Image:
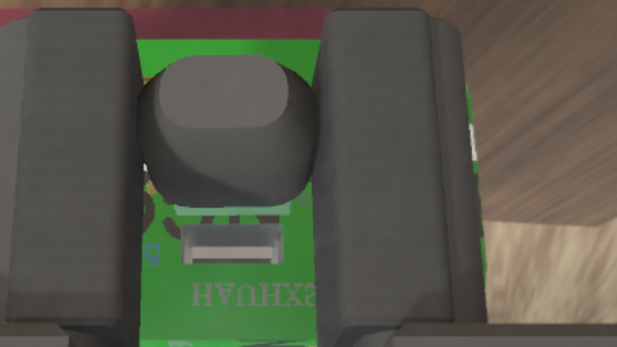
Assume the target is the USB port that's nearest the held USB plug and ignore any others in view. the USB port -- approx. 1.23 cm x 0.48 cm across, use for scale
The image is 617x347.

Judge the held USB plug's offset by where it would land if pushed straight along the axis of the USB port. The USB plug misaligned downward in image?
No
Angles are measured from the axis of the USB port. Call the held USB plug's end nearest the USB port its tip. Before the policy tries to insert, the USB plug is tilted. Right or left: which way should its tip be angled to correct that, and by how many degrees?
Left, 2 degrees
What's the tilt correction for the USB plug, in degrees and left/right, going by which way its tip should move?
2° left
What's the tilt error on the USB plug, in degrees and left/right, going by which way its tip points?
2° right
